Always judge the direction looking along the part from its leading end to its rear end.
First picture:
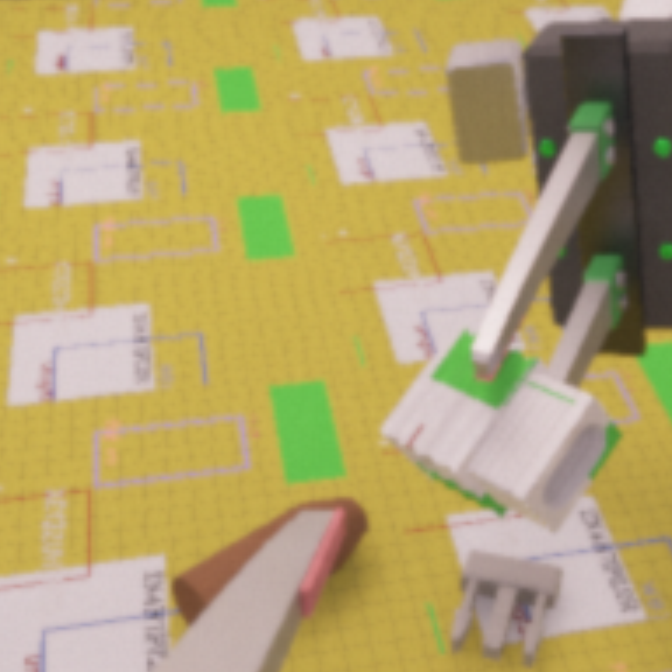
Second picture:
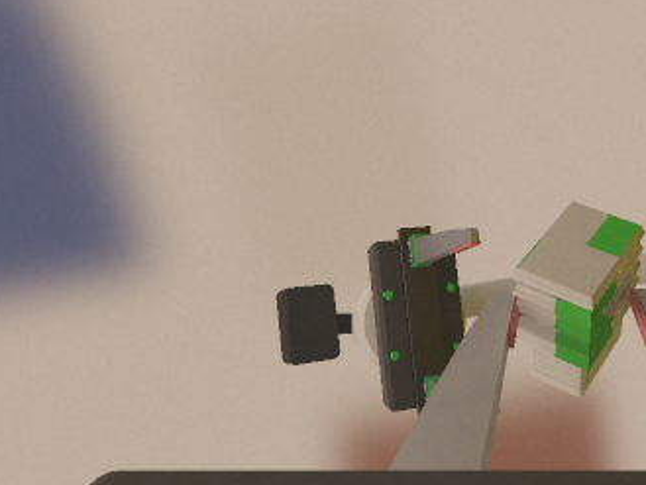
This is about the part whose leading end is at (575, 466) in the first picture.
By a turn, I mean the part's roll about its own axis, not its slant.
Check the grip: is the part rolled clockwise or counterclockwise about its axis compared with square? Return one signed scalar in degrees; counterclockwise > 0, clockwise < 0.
29
